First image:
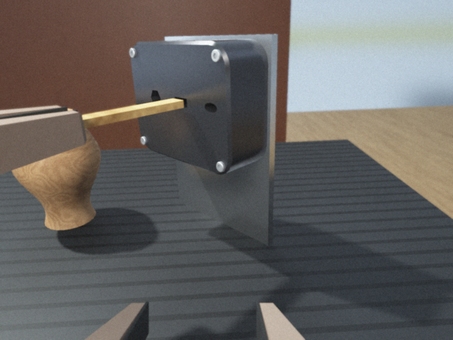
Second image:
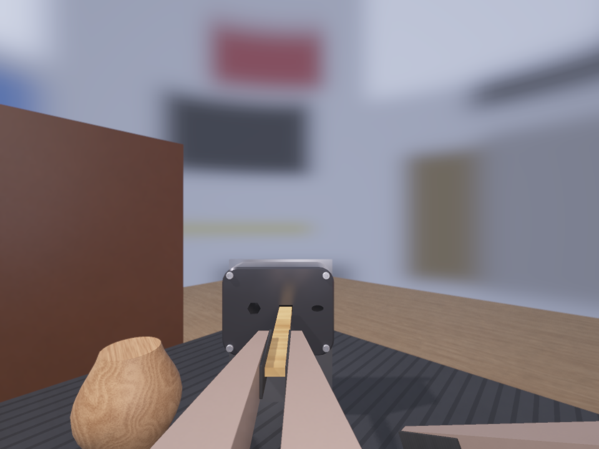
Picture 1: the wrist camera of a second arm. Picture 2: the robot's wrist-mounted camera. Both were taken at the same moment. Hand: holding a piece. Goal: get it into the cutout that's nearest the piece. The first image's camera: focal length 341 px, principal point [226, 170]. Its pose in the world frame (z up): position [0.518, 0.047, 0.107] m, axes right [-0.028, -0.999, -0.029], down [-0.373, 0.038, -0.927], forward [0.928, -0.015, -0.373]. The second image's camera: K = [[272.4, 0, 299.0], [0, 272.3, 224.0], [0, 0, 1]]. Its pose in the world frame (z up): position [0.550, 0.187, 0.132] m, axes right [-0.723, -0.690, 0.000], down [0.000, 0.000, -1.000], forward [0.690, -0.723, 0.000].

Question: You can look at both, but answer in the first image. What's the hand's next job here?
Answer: It's lined up and straight, so guide it straight in.
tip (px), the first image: [178, 103]
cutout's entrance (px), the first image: [180, 102]
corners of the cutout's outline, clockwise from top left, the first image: [174, 96], [186, 98], [187, 108], [175, 106]
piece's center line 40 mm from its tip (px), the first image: [96, 119]
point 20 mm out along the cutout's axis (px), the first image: [144, 109]
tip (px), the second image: [285, 309]
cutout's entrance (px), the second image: [285, 308]
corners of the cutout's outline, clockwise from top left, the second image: [278, 305], [292, 305], [292, 311], [278, 311]
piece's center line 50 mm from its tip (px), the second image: [280, 343]
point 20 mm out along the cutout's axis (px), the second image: [284, 319]
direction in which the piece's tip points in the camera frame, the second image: [0.00, 0.00, 1.00]
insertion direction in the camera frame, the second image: [0.00, 0.00, 1.00]
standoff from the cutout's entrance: 1.5 mm
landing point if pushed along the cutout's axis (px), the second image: [285, 308]
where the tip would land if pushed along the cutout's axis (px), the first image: [180, 102]
